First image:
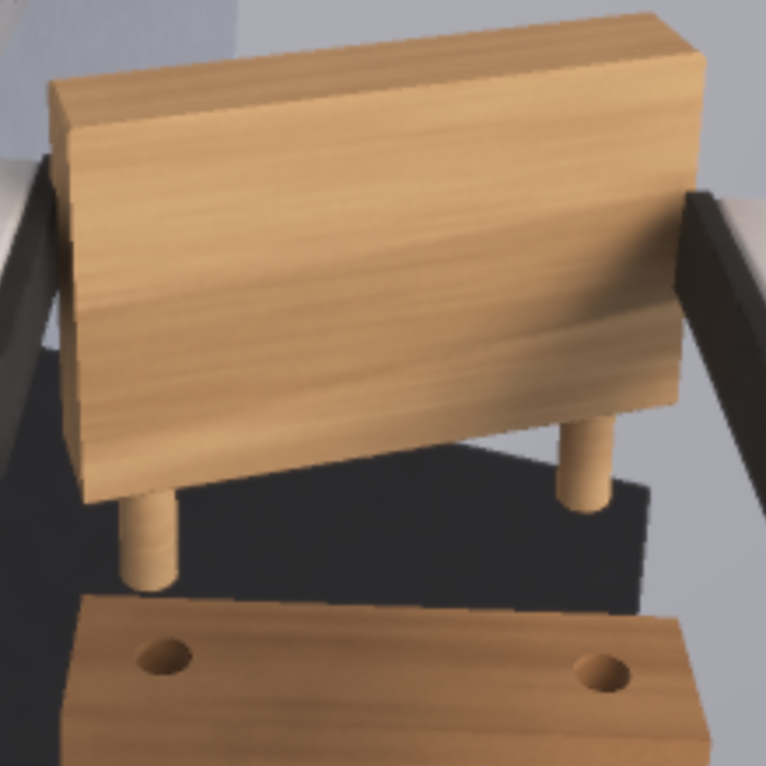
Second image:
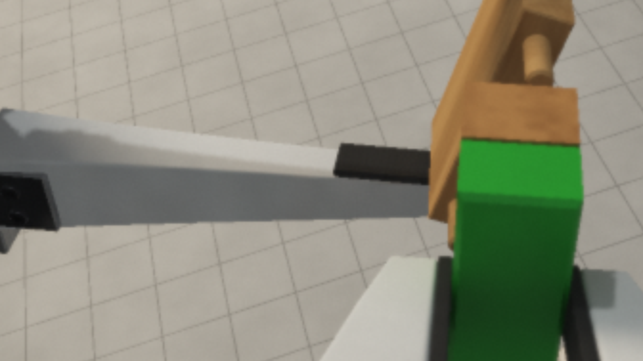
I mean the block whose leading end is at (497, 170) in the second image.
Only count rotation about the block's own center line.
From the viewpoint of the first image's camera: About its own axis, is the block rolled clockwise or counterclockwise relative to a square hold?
Counterclockwise
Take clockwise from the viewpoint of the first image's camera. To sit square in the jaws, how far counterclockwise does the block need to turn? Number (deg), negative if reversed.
-17
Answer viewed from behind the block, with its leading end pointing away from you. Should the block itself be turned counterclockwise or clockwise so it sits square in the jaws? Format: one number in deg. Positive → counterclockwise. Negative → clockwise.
-17
